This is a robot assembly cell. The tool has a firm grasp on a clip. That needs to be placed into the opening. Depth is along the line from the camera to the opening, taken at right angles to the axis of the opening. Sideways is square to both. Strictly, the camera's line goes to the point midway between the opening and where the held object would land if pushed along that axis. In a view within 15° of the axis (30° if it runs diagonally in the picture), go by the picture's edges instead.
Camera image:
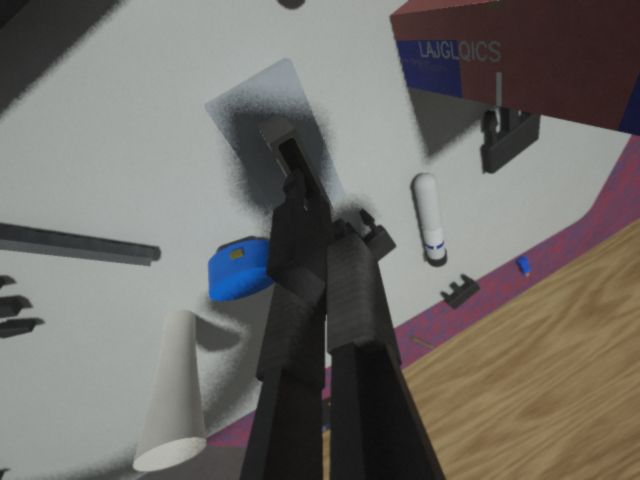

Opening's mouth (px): [307, 184]
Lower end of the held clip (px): [318, 201]
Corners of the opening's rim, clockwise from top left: [276, 146], [293, 136], [331, 213], [318, 221]
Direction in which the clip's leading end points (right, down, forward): [-0.08, -0.71, 0.70]
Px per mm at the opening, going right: 2.7
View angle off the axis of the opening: 30°
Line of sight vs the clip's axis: 36°
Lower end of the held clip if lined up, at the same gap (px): [310, 188]
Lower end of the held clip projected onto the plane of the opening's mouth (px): [315, 197]
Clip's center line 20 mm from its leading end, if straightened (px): [340, 230]

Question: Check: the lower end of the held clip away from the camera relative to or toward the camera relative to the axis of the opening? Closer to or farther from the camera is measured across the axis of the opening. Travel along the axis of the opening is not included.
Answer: Away

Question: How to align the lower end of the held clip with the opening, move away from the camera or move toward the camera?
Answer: Toward

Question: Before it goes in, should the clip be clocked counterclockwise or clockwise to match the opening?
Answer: clockwise

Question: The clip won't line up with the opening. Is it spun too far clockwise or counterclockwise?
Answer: It's spun 13° too far counterclockwise.
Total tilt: 18°
